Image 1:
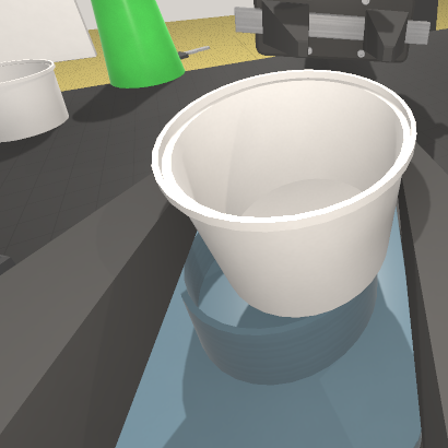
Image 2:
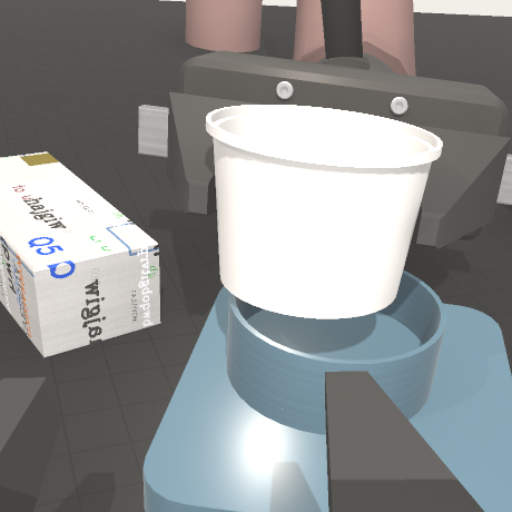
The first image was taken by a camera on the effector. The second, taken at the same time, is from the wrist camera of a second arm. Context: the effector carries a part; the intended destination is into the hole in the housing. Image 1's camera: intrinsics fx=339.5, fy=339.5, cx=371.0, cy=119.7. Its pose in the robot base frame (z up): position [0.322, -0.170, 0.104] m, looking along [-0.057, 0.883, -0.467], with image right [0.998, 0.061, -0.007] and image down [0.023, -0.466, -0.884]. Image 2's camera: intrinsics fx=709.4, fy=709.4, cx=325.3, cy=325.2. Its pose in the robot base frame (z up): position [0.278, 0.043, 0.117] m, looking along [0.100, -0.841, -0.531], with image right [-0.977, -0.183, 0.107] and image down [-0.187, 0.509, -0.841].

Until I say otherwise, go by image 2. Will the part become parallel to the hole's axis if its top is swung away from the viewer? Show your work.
If it were straight, the part would be seen about 61° from end-on
It's seen about 67° from end-on
Its top leans 67 - 61 = 6° away from the viewer, so its lower end points toward the viewer
Final answer: no

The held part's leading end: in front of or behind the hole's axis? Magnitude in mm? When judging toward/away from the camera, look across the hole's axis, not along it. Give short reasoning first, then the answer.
Image 2: lower end at (309, 279), hole at (338, 300)
Image 1: lower end at (309, 234), hole at (283, 238)
Let g be the gap along the axis, d the offset away from image 2's camera, and s the offset to the right in image 2
s ≈ -7.6 mm
In image 2 it looks 4.0 mm out along the axis: 0.87 g + 0.5 d + 0.01 s = 4.0
In image 1 it looks -0.8 mm out along the axis: 0.71 g - 0.68 d + 0.2 s = -0.8
Solving: g = 3.3 mm, d = 2.4 mm
Final answer: 2.4 mm behind

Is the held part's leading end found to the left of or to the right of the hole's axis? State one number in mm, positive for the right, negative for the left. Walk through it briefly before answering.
Lower end at (309, 279), hole at (338, 300)
Gap along the axis ≈ 3.4 mm
Pushed straight in, it lands at (307, 291)
Its miss has a component of 31.6 px to the left
Scale that way ≈ 4.13 px/mm
Offset = 31.6 / 4.13 = 7.7 mm
Final answer: -7.7
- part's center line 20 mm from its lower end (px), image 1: (300, 179)
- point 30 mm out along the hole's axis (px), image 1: (266, 146)
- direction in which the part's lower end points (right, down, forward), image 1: [-0.01, 0.83, 0.56]
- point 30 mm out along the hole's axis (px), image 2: (354, 182)
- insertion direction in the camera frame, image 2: [-0.11, 0.84, 0.53]
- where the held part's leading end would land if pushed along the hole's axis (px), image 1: (310, 243)
